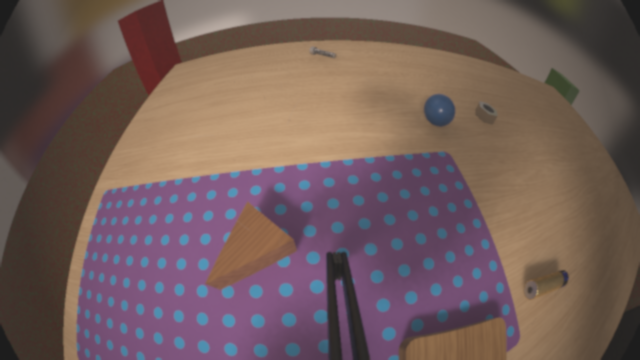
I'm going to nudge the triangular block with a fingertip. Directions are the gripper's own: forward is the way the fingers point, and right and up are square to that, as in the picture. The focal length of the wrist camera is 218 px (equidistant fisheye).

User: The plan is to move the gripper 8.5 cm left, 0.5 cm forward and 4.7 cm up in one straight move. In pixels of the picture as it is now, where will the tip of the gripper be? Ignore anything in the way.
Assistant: [209, 186]

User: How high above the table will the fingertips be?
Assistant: 4.1 cm

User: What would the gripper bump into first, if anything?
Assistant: The triangular block
